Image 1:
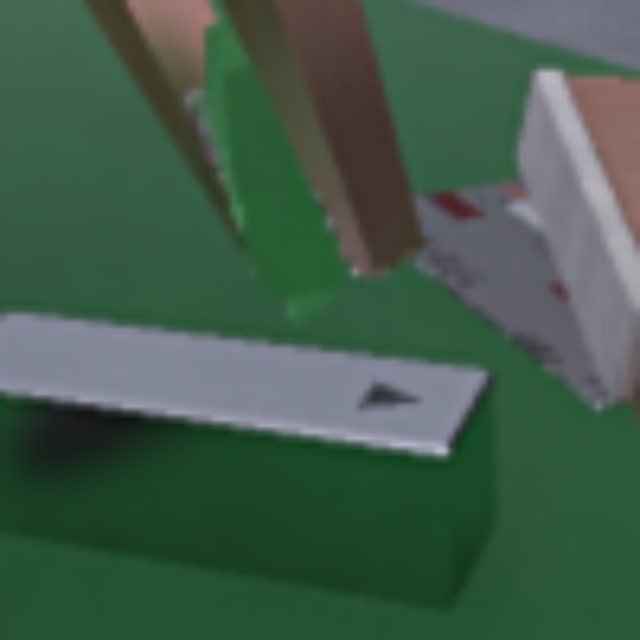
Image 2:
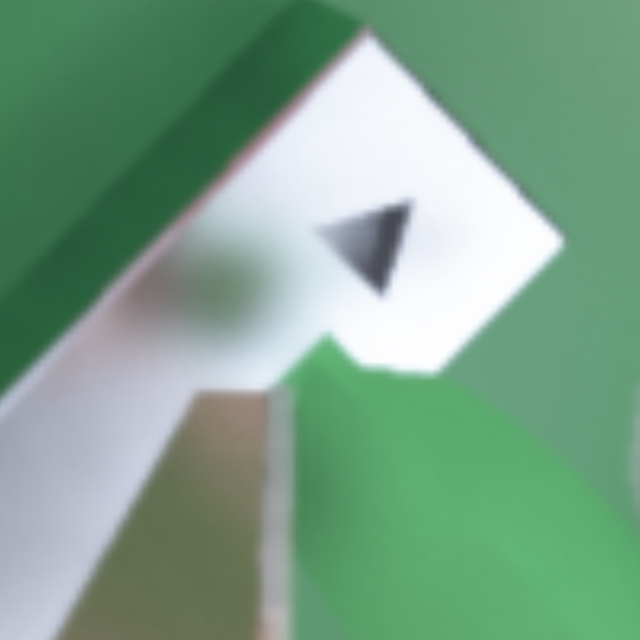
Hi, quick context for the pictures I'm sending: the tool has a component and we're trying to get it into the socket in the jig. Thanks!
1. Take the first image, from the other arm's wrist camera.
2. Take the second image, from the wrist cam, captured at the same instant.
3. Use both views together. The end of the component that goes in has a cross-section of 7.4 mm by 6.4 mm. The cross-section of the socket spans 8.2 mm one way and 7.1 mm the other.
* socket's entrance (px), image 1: (385, 397)
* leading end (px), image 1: (303, 305)
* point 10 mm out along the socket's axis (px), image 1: (384, 323)
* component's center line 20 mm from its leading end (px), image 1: (281, 181)
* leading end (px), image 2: (307, 382)
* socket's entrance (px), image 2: (370, 243)
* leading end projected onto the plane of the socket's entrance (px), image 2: (272, 339)
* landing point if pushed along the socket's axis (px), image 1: (306, 386)
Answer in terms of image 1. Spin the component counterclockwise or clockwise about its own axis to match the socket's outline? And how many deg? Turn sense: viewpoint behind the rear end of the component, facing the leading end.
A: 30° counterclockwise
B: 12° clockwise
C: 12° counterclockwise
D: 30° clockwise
D
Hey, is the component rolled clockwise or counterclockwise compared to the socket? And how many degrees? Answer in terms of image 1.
30° counterclockwise
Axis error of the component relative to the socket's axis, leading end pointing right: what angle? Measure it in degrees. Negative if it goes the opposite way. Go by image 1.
6
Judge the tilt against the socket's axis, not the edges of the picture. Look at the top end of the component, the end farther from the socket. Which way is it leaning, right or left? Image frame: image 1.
Left
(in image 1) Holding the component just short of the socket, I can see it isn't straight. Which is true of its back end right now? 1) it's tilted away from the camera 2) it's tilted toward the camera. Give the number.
2
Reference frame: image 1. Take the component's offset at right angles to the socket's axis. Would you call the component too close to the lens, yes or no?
No
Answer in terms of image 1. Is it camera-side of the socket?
No.
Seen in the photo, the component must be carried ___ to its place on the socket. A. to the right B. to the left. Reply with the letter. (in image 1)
A
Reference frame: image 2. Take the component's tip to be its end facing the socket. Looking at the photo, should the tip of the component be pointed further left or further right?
It should be pointed further right.
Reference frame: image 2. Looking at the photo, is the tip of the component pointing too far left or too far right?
It's pointing too far left.
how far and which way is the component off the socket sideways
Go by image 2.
7.4 mm left
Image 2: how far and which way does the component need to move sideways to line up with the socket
7.4 mm right
